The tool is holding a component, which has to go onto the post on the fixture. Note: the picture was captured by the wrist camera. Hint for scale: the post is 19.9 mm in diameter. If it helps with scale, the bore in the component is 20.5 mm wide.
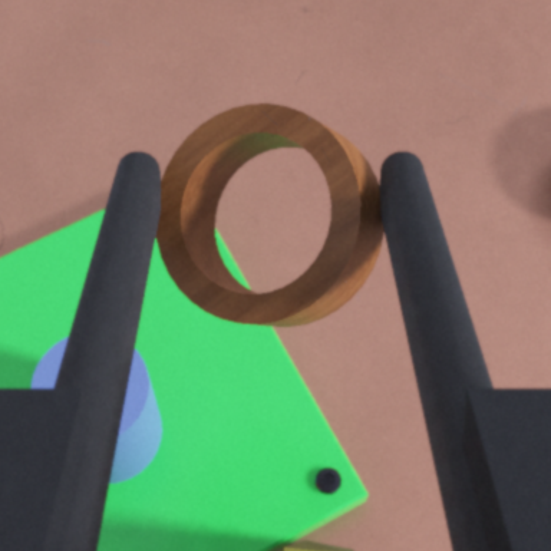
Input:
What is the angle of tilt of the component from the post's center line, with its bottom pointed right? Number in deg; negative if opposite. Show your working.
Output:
Bottom at [284, 222]
10 mm back along its center line: [256, 213]
If it were straight, that would be at [286, 188]
The difference has a component of 33.3 px left
At about 7.85 px/mm, that's 33.3 / 7.85 = 4.2 mm
Its top leans asin(4.2 / 10) = 25° that way, so its bottom points right
=> 25
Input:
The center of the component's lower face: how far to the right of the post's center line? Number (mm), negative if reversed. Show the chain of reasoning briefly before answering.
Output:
Bottom at [284, 222], post at [90, 386]
Gap along the axis ≈ 48.9 mm
Pushed straight on, it lands at [280, 344]
Its miss has a component of 194.6 px right
Scale that way ≈ 5.89 px/mm
Offset = 194.6 / 5.89 = 33.0 mm
=> 33.0
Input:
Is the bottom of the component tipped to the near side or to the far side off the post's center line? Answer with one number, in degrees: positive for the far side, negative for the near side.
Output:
13
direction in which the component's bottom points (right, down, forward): [0.37, 0.15, 0.92]
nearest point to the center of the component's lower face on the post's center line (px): [41, 274]
